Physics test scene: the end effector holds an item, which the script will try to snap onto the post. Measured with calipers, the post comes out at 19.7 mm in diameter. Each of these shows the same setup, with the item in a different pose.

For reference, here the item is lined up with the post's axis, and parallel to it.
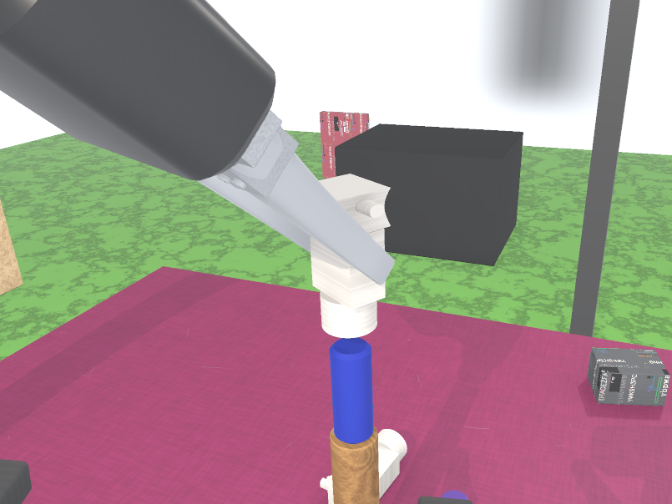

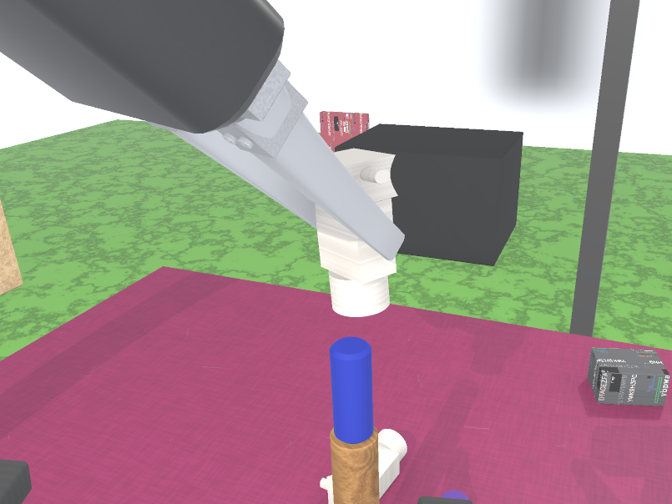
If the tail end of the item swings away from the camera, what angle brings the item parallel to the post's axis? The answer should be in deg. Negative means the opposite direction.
-3
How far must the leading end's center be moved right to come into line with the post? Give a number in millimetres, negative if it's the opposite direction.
-5.5

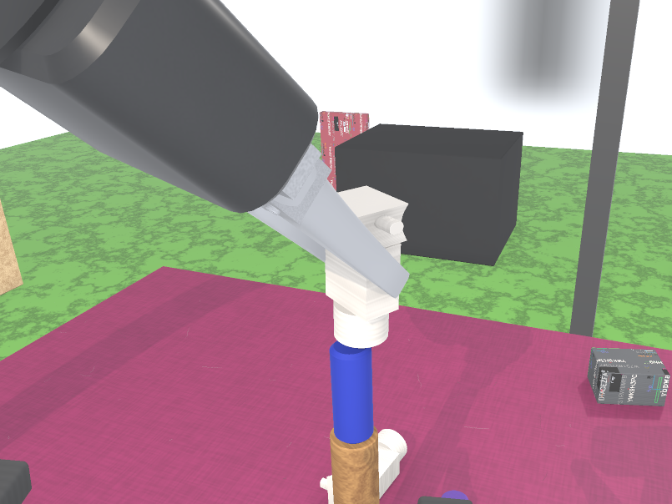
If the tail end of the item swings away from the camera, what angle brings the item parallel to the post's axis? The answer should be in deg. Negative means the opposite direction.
2
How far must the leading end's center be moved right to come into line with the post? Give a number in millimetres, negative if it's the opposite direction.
-5.2

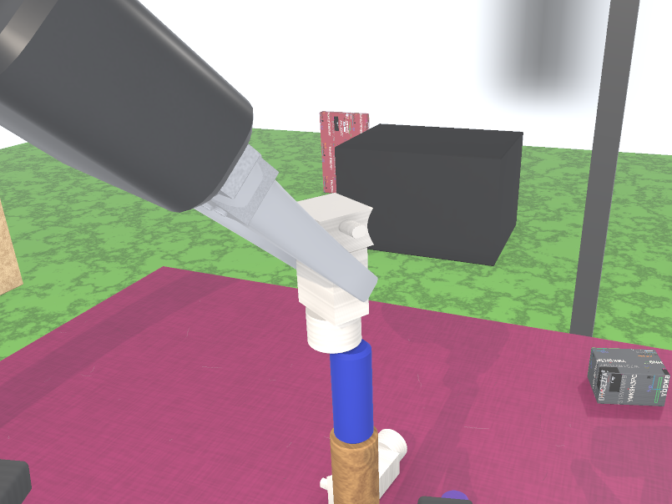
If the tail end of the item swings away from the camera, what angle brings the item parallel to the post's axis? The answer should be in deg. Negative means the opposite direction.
0
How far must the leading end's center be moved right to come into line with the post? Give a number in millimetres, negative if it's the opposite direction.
7.1

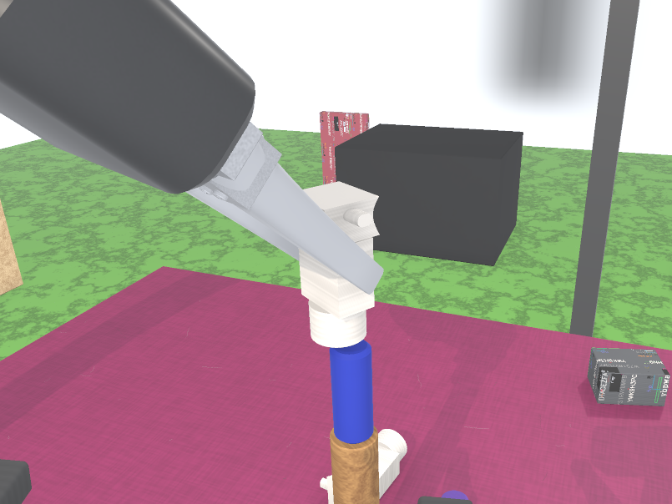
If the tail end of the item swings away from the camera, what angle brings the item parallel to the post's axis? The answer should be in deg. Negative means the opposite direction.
0
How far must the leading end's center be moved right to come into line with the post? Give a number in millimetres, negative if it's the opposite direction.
5.1

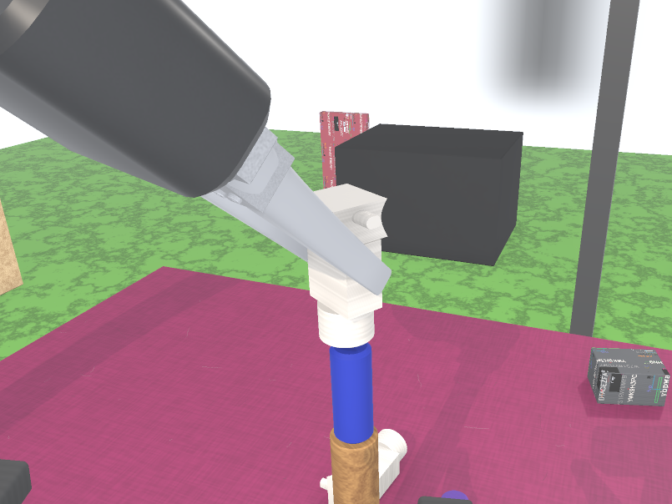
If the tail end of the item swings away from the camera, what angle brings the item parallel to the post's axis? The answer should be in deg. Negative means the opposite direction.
0
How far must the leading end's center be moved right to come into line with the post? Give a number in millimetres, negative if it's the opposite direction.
1.4

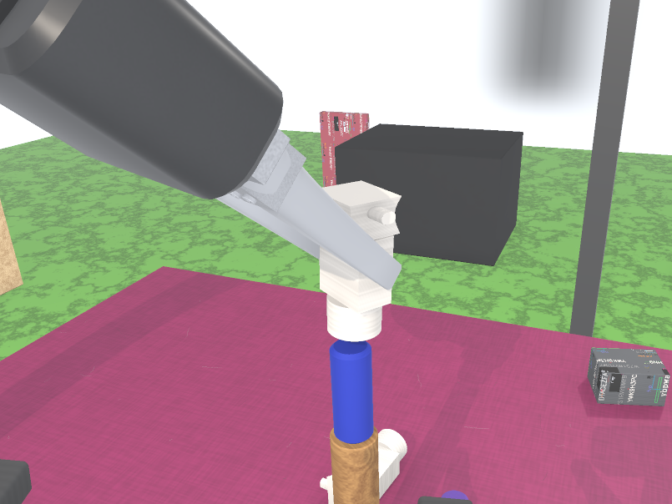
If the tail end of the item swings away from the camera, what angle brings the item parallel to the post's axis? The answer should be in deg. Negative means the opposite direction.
-1
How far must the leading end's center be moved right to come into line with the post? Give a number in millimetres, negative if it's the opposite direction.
-2.1

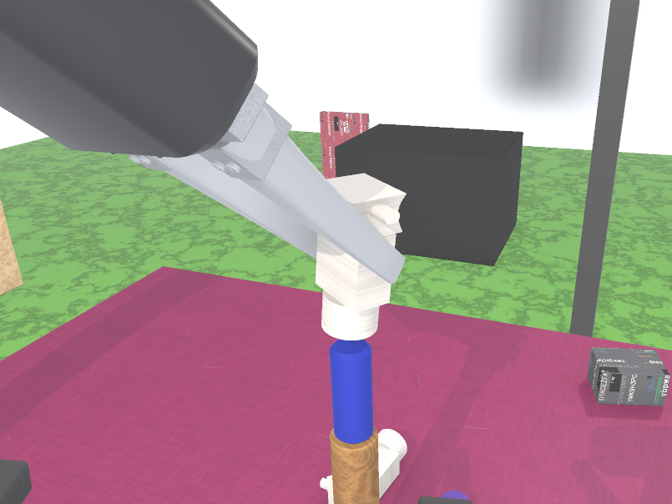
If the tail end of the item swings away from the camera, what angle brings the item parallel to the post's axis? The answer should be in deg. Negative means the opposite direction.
2
